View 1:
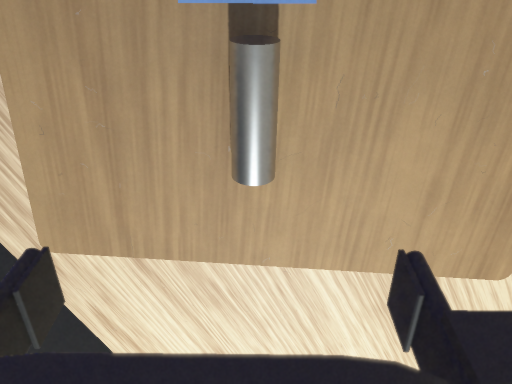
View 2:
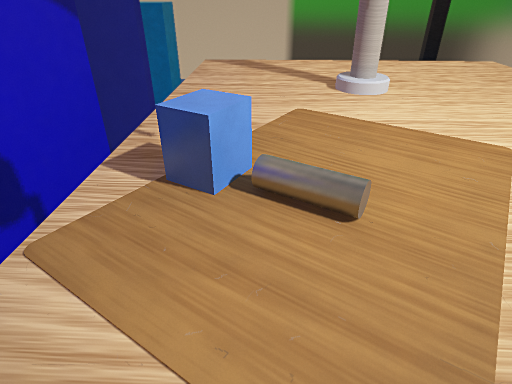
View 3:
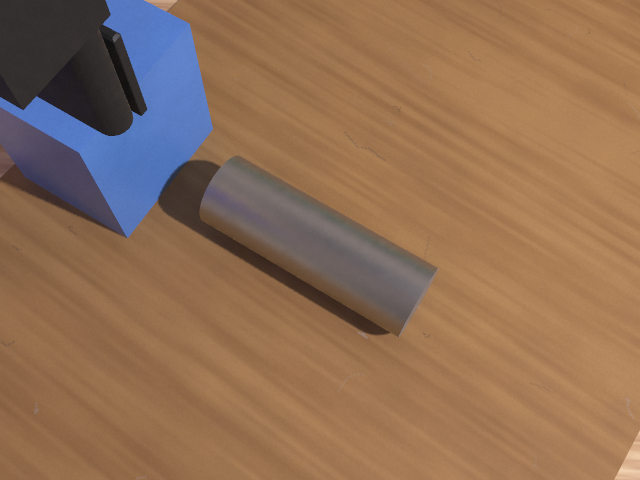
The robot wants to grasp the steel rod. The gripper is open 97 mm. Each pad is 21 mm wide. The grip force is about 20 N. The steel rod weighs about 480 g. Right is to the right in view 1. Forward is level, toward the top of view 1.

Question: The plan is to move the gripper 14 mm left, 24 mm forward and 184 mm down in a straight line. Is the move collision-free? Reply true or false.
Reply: false
